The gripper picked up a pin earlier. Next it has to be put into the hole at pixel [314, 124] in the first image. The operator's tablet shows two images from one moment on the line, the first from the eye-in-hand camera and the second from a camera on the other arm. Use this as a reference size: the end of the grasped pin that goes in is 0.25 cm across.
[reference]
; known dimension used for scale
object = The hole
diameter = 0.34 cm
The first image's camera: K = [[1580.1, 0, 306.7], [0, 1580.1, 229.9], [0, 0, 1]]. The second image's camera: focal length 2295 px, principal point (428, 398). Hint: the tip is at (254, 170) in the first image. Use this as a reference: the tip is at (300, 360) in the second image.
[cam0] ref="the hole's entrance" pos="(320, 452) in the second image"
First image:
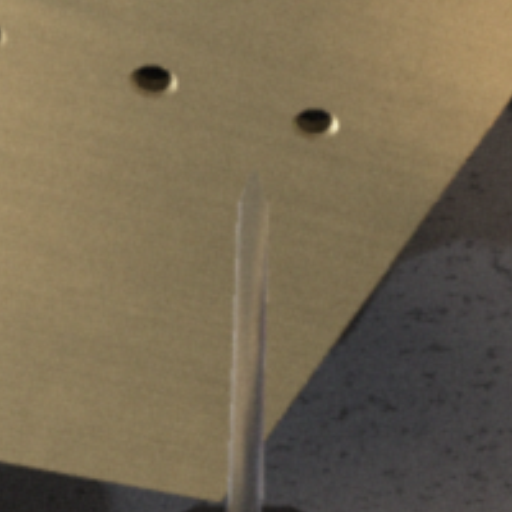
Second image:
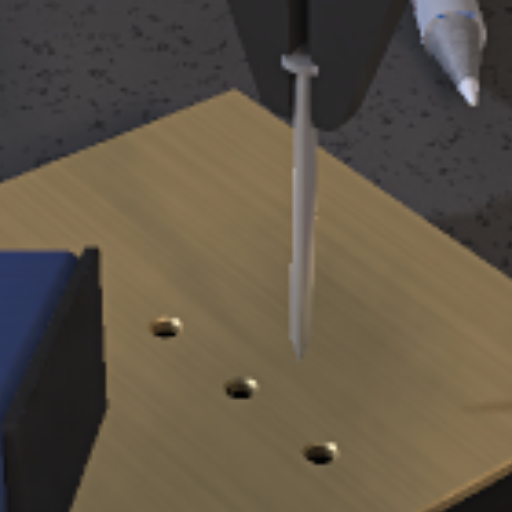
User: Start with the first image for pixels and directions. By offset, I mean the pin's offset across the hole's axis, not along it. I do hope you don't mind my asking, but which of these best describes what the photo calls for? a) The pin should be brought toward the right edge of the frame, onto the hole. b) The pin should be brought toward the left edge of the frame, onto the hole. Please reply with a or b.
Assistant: a

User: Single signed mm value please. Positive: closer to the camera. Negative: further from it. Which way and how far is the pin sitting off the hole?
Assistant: 4.0

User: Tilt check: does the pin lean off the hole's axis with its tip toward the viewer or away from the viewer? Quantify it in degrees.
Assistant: 0 degrees
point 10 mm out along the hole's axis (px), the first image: (315, 210)
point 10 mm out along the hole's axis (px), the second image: (322, 386)
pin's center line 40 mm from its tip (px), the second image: (307, 64)
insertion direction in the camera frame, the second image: [-0.05, 0.77, 0.63]
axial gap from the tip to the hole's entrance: 8.9 mm
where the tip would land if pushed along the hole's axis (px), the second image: (299, 418)
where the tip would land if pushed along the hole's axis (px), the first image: (256, 93)

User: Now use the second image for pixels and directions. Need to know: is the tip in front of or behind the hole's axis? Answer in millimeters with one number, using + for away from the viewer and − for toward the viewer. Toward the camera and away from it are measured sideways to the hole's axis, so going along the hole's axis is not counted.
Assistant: 6.0

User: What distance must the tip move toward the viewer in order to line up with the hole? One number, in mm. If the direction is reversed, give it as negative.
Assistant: 6.0
